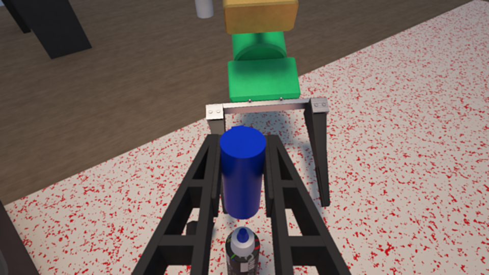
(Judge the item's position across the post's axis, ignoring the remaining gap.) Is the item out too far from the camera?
Yes
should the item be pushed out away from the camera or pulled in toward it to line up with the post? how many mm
pulled in toward the camera, 2.1 mm
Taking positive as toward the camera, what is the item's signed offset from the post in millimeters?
-2.1 mm
